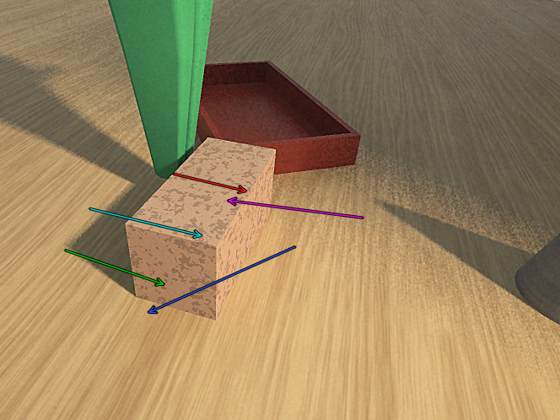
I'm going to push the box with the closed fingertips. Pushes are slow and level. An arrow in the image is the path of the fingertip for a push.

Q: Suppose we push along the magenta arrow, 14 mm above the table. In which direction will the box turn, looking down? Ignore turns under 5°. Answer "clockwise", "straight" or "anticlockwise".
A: anticlockwise
